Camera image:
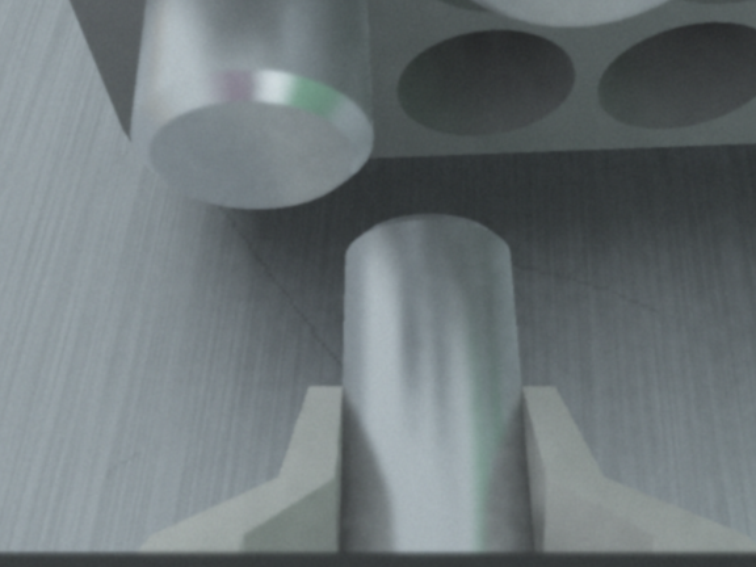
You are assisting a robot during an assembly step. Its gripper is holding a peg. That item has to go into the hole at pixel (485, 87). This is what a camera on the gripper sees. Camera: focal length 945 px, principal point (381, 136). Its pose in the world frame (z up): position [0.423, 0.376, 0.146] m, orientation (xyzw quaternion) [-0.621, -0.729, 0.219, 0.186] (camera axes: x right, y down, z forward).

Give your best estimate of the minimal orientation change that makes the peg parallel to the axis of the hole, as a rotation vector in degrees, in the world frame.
[0, 0, 3]

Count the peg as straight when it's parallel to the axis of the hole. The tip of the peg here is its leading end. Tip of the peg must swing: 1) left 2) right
1

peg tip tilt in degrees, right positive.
3

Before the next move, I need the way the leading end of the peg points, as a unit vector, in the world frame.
[-0.99, -0.16, 0.00]

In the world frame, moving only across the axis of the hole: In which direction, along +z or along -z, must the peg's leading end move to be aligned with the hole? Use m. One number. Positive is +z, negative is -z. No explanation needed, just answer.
0.0173

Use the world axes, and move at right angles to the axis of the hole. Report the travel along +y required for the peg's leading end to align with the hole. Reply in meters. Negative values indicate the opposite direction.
0.0087

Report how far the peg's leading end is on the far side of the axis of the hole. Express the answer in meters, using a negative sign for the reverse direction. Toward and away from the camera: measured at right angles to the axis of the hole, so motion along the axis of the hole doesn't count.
0.0161

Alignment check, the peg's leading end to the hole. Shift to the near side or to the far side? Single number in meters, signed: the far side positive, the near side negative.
-0.0161

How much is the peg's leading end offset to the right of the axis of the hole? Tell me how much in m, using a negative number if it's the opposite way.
-0.0109

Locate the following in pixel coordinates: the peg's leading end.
(427, 246)

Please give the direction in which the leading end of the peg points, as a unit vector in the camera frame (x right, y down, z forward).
[0.00, -0.84, 0.55]

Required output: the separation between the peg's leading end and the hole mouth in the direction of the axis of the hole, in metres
0.0166 m

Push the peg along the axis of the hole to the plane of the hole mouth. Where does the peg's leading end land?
(419, 153)

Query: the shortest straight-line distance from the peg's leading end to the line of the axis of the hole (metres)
0.0195 m
